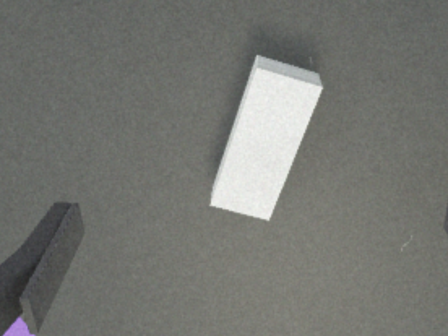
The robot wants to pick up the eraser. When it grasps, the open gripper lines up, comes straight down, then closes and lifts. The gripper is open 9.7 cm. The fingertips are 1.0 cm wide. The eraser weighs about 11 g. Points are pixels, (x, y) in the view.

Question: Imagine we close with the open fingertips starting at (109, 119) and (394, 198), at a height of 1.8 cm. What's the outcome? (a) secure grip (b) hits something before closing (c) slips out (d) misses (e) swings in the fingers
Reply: d
